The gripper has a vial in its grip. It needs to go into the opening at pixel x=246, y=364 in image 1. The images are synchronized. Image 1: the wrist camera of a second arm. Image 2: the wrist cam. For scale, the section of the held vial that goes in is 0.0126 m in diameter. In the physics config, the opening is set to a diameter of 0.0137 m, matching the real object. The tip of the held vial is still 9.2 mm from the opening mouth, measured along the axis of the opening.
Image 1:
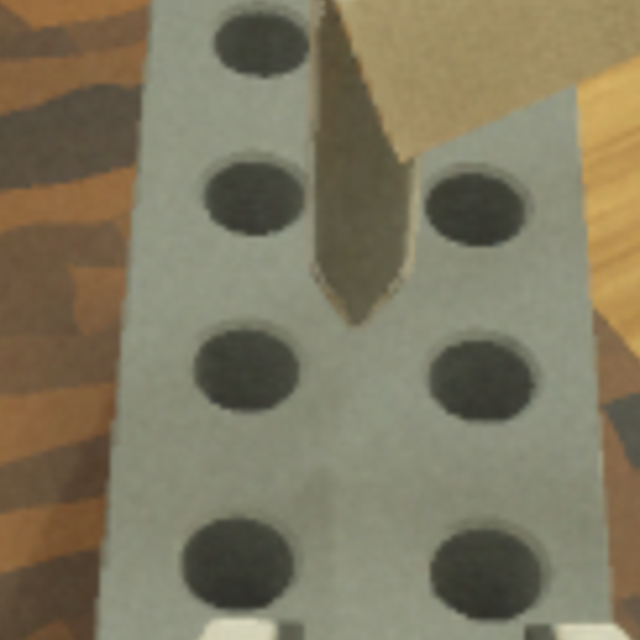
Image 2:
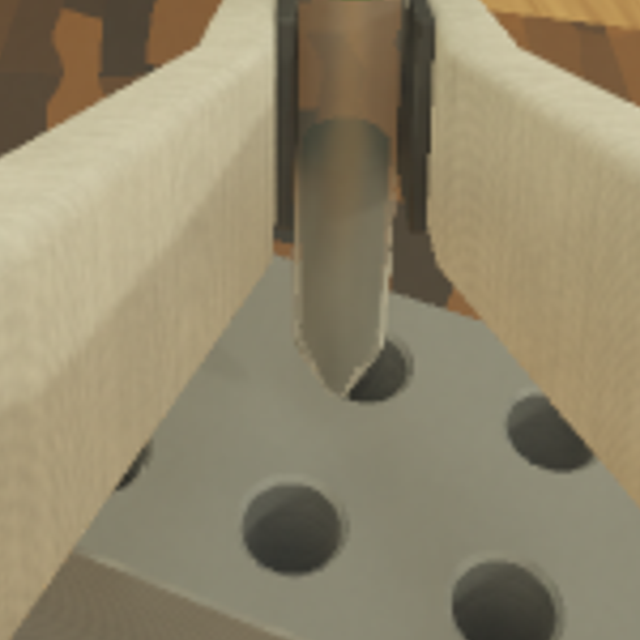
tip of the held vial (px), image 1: [356, 320]
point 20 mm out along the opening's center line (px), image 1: [248, 249]
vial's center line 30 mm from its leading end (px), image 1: [365, 139]
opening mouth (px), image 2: [363, 362]
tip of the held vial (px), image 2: [336, 389]
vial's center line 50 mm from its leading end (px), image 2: [347, 108]
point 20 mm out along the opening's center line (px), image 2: [374, 274]
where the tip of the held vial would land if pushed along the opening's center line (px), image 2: [332, 428]
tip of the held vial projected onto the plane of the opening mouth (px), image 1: [351, 371]
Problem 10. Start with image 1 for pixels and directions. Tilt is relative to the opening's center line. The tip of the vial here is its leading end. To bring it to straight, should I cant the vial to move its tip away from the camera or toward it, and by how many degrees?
Tip toward the camera, 3.1°
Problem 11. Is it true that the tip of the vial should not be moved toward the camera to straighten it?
No
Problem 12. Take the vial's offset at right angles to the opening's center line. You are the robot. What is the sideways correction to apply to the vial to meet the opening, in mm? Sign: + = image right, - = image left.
-13.3 mm
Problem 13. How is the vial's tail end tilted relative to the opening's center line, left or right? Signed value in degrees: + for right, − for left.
-1.8
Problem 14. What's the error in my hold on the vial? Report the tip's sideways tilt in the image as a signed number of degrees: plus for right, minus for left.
1.8°
